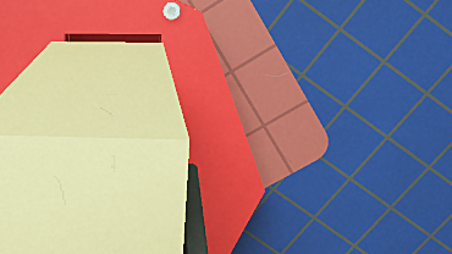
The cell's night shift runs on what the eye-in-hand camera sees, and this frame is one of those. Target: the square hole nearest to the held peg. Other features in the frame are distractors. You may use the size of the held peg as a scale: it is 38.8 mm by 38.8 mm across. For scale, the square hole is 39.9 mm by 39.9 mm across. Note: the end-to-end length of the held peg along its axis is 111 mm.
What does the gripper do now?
Move the held peg 1 mm right and 1 mm down in the image. Then push it straight in.
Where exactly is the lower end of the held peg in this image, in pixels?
(106, 96)
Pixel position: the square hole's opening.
(112, 82)
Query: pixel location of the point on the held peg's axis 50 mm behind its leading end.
(97, 138)
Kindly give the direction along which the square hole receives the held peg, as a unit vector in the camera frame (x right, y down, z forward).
[0.09, -0.29, 0.95]
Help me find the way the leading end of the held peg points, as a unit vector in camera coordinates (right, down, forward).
[0.09, -0.31, 0.95]
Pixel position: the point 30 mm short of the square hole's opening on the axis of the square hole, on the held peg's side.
(108, 97)
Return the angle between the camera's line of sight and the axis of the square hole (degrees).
10.8°
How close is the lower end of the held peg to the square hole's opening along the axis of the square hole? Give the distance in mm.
Can't tell exactly when looking along the axis: about 22 to 47 mm. A look from the side would help.
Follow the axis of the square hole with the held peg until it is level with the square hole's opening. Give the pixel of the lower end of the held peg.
(110, 78)
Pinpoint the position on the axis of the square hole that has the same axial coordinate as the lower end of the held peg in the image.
(107, 100)
